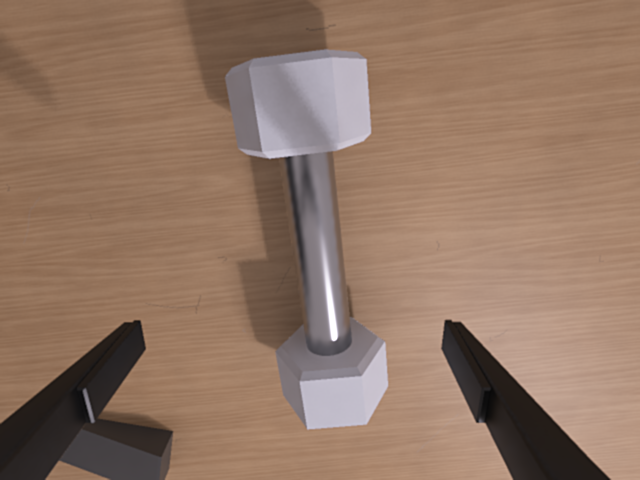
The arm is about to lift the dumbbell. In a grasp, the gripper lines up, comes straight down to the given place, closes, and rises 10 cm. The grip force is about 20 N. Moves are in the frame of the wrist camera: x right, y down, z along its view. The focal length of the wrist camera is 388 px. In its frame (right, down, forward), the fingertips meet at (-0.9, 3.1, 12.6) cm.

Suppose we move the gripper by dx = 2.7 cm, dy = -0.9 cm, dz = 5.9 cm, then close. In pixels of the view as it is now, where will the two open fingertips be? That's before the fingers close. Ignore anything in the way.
(256, 284) and (460, 284)

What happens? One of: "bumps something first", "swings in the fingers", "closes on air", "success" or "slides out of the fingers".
slides out of the fingers

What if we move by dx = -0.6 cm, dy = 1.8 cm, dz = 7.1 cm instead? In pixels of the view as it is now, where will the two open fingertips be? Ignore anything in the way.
(196, 334) and (387, 334)

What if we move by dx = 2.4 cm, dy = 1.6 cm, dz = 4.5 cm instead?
(245, 345) and (465, 345)

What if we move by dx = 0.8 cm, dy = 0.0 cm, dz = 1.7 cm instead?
(185, 323) and (448, 322)

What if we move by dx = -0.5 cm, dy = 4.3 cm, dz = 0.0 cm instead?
(128, 465) and (426, 465)

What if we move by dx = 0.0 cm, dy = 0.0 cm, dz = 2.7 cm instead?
(175, 317) and (420, 317)

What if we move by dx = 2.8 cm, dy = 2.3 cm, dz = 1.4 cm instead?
(238, 386) and (506, 386)

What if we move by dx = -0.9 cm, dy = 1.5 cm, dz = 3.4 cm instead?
(159, 351) and (393, 351)
